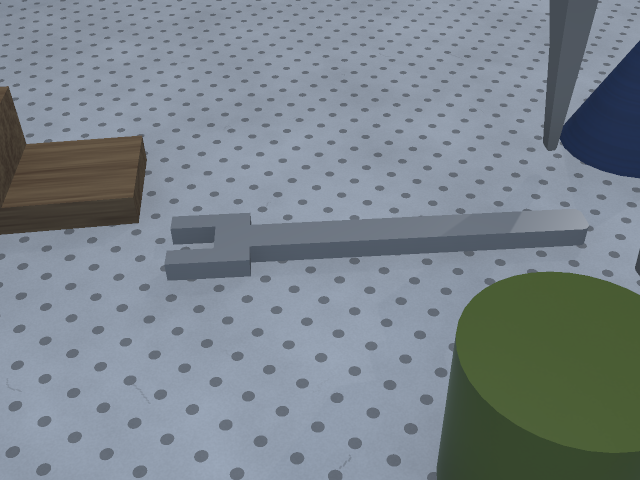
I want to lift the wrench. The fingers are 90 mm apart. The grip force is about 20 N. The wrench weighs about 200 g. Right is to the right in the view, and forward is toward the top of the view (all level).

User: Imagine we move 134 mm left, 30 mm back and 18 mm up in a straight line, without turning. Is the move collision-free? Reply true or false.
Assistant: true
